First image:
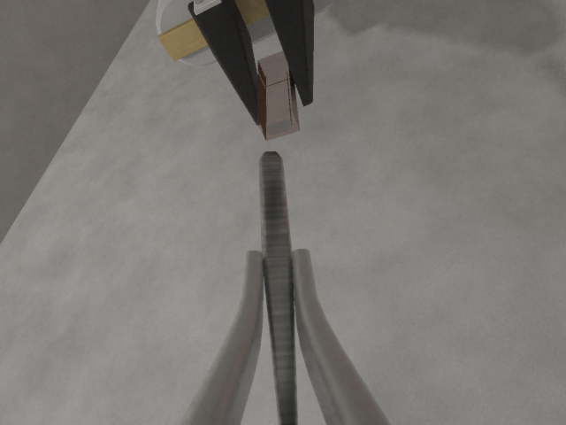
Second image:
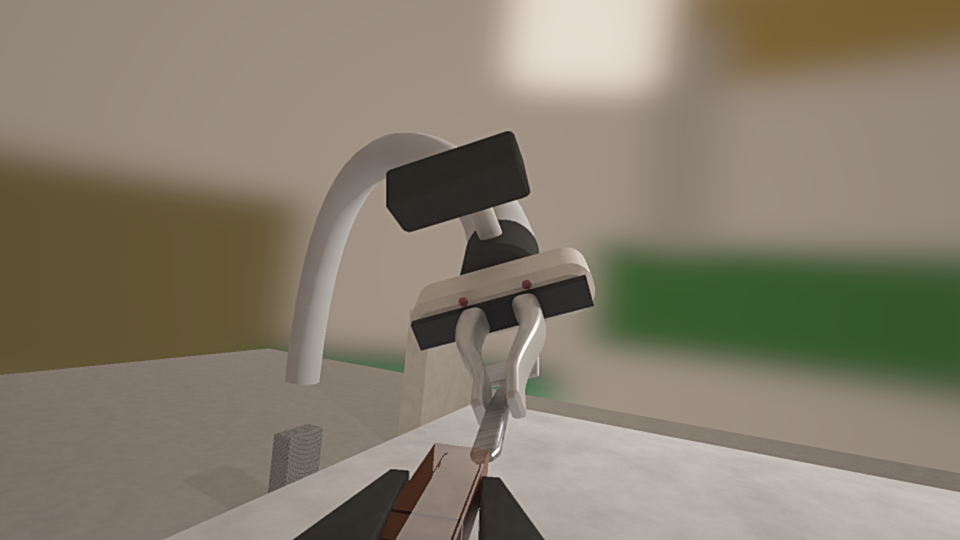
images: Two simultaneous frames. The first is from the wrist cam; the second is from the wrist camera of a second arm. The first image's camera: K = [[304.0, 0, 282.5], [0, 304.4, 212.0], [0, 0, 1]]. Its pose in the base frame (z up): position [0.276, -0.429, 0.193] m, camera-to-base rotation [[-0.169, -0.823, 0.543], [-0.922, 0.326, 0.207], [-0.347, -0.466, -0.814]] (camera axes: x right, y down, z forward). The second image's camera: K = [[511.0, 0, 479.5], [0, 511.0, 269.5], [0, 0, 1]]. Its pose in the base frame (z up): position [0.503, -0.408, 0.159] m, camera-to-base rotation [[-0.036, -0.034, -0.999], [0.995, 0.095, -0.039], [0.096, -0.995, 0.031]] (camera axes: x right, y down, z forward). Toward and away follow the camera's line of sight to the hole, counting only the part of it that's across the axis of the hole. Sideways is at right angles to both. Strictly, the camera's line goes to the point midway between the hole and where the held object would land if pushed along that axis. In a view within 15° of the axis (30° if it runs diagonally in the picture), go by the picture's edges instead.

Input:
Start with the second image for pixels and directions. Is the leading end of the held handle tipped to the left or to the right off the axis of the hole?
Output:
Right
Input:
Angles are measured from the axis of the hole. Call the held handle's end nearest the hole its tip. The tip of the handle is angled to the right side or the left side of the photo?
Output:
It is angled to the right side.
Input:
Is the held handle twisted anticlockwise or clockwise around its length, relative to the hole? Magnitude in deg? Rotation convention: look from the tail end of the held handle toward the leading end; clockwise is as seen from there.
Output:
Clockwise, 20°
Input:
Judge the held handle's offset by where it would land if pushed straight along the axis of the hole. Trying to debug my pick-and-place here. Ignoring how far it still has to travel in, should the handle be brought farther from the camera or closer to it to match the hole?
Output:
Closer
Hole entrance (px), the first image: (278,127)
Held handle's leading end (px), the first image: (270,153)
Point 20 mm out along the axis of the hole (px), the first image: (280,164)
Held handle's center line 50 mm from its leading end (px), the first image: (278,274)
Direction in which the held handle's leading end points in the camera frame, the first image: [-0.07, -0.81, 0.59]
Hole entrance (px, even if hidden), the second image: (460,463)
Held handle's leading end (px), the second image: (483,459)
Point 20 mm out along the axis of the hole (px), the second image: (473,437)
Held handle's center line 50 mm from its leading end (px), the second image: (498,406)
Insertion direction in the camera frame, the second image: [-0.16, 0.02, -0.99]
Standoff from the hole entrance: 10.3 mm
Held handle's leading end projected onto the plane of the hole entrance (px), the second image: (477,474)
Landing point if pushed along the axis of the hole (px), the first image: (269,135)
